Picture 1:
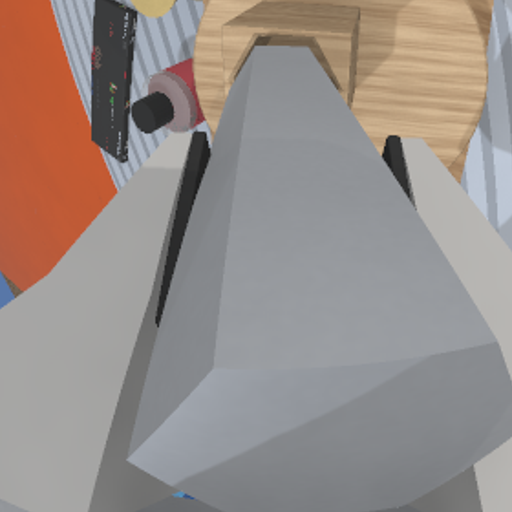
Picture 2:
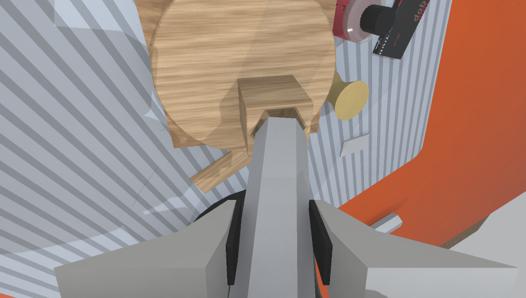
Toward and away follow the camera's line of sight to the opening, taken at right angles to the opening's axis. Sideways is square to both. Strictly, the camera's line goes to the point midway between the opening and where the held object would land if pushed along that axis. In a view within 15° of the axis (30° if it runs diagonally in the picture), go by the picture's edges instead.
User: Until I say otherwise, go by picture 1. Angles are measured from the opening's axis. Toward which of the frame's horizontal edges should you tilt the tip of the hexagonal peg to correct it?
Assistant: Toward the top edge

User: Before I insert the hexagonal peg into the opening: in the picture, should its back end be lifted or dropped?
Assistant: Dropped

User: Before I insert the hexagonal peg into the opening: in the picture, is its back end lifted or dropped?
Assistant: Lifted

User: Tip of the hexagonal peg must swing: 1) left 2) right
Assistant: 2

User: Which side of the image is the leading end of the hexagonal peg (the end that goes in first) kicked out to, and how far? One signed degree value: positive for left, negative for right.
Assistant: 16°

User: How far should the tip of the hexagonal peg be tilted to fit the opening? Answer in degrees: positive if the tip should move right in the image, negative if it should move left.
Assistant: +16°
